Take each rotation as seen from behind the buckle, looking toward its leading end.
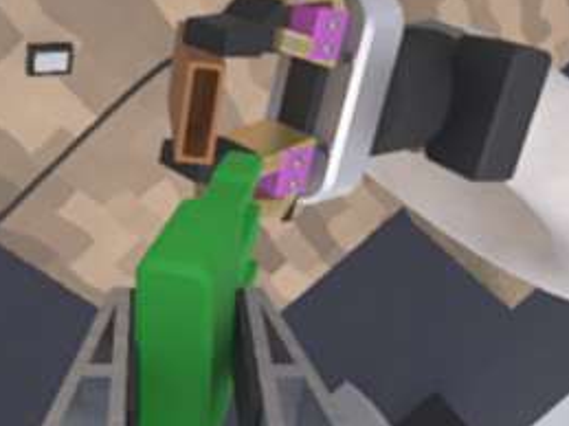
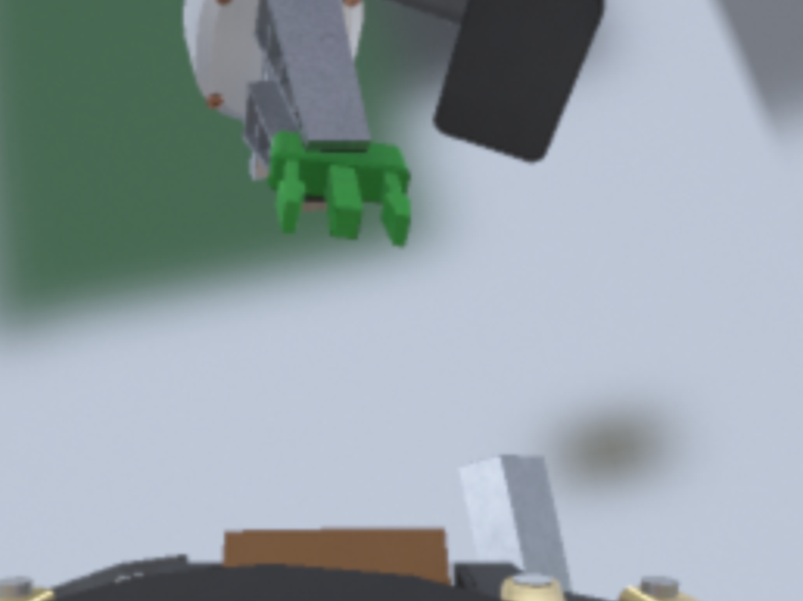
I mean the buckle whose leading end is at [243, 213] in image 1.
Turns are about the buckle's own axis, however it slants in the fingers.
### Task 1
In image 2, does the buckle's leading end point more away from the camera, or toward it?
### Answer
Toward
